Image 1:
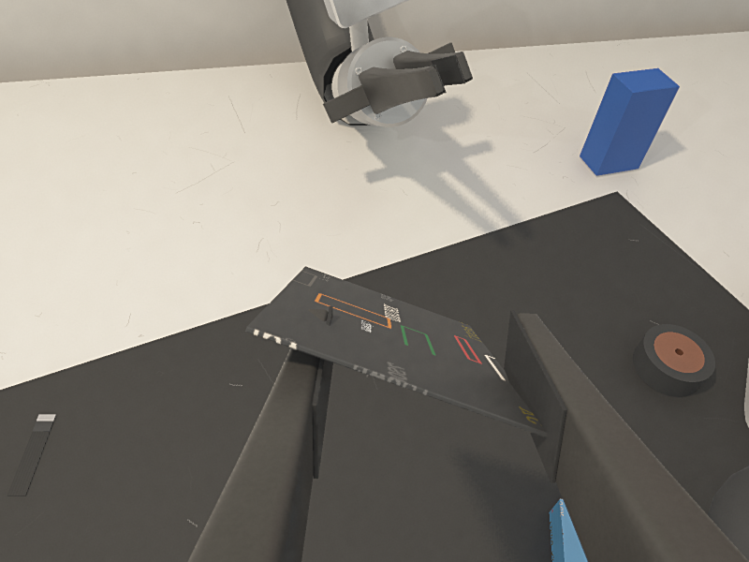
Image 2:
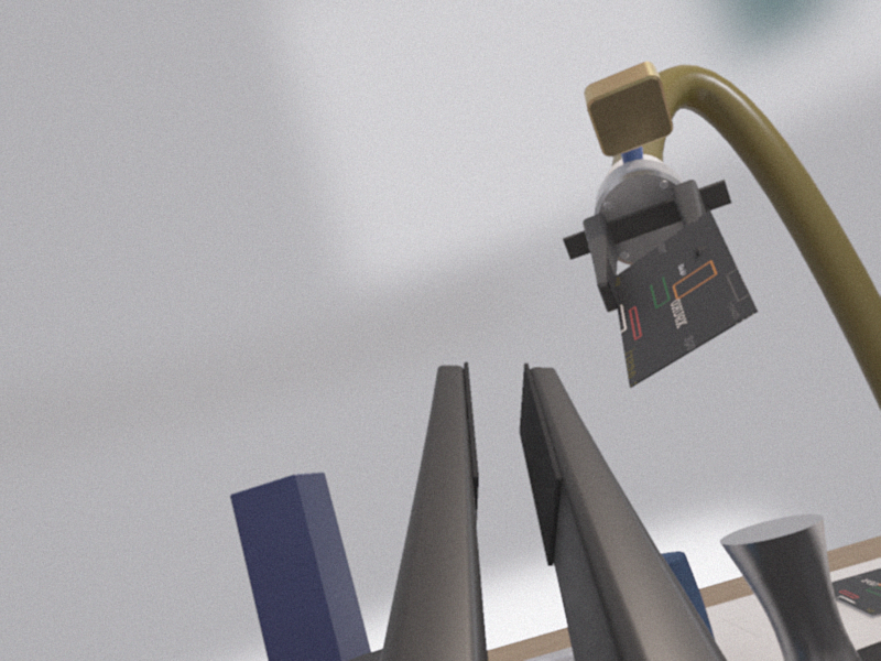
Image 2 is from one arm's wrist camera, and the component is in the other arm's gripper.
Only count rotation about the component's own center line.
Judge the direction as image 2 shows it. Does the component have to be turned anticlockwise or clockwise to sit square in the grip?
Clockwise
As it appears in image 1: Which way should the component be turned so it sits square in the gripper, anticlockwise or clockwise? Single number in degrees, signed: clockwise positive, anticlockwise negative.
-19
